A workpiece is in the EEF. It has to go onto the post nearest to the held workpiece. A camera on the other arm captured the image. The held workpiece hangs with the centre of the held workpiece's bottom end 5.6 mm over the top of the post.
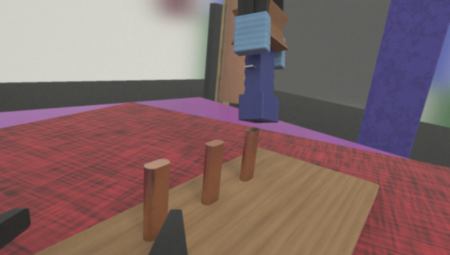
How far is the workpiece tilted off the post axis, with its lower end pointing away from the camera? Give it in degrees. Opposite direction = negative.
-20
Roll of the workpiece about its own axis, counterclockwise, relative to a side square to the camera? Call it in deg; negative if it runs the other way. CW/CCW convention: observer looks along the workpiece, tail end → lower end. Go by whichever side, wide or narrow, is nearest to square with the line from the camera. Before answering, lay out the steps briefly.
Across its lower end, its midline runs from (247, 121) to (271, 120)
Square to the camera, that would run from (245, 121) to (272, 121)
So it's rolled about 28° clockwise
=> -28
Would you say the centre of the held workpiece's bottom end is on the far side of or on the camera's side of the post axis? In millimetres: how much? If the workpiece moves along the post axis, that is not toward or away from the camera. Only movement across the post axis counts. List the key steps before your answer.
Lower end at (258, 121), post at (252, 129)
Gap along the axis ≈ 5.6 mm
Pushed straight on, it lands at (257, 130)
Its miss has a component of 0.6 px towards the camera
Scale that way ≈ 0.47 px/mm
Offset = 0.6 / 0.47 = 1.3 mm
=> 1.3 mm to the camera's side
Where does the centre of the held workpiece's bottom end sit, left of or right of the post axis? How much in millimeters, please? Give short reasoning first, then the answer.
Lower end at (258, 121), post at (252, 129)
Gap along the axis ≈ 5.6 mm
Pushed straight on, it lands at (257, 130)
Its miss has a component of 5.1 px right
Scale that way ≈ 1.74 px/mm
Offset = 5.1 / 1.74 = 2.9 mm
=> 2.9 mm right
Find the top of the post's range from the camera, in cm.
16.6 cm
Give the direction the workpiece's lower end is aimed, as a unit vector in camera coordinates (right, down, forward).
[-0.03, 1.00, -0.06]
